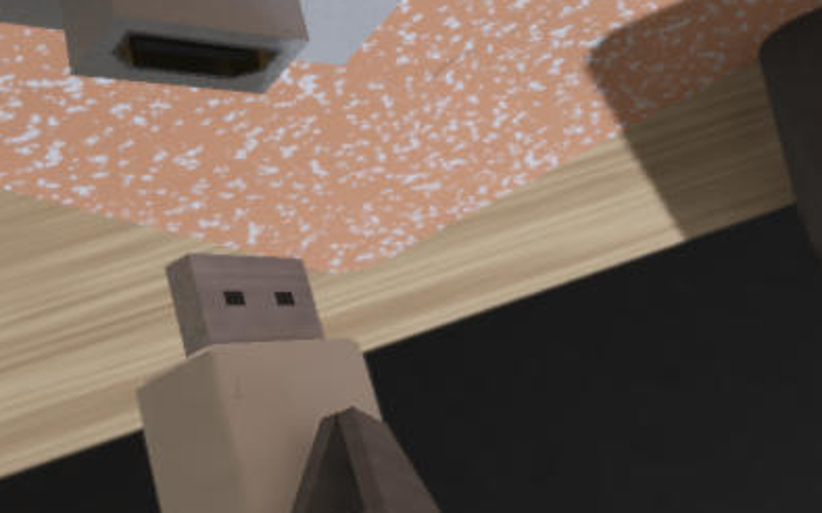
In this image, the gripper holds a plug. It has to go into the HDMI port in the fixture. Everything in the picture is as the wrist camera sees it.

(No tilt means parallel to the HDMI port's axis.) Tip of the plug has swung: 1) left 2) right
1

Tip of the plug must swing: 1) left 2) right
2

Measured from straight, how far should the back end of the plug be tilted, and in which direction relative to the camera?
6.2°, toward the camera

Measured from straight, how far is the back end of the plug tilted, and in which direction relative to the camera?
6.2°, away from the camera

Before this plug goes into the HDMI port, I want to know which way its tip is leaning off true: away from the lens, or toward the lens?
Toward the lens

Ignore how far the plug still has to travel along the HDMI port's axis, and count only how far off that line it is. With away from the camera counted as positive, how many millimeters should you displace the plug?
0.8 mm

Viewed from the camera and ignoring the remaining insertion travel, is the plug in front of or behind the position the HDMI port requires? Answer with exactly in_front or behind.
in_front

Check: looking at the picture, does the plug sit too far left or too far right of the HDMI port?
Too far left
